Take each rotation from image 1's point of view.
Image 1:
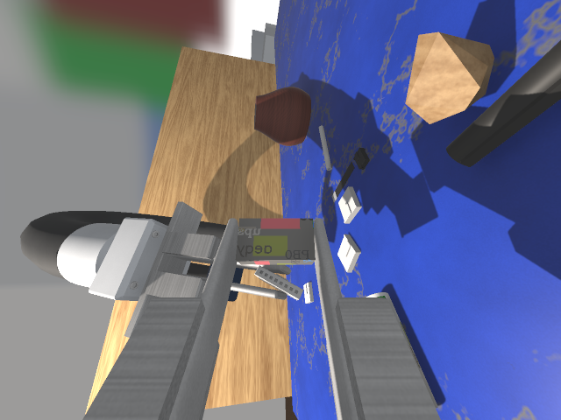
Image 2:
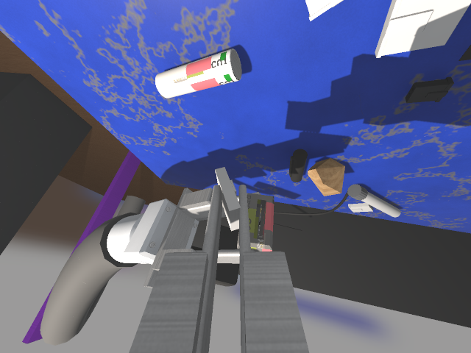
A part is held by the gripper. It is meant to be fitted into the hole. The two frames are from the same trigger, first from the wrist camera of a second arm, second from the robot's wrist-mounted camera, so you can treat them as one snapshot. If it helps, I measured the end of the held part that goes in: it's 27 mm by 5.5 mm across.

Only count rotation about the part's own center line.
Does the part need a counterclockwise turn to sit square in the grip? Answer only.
Yes
